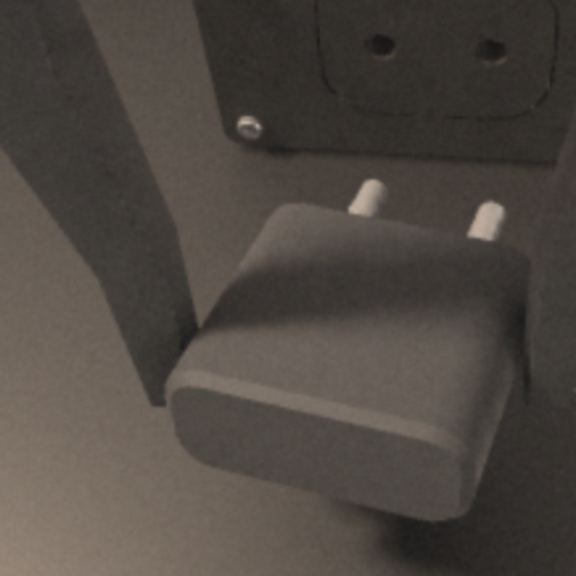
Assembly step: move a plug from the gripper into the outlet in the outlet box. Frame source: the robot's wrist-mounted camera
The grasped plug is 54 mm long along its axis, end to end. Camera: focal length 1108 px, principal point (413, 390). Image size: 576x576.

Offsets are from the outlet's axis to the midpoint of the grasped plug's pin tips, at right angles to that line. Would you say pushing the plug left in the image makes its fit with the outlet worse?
No
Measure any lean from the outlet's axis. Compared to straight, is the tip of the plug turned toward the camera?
No
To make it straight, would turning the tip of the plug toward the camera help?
Yes
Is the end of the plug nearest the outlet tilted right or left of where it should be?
right
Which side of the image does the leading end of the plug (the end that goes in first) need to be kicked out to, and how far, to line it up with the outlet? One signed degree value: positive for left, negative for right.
13°
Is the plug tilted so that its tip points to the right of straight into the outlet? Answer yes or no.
yes
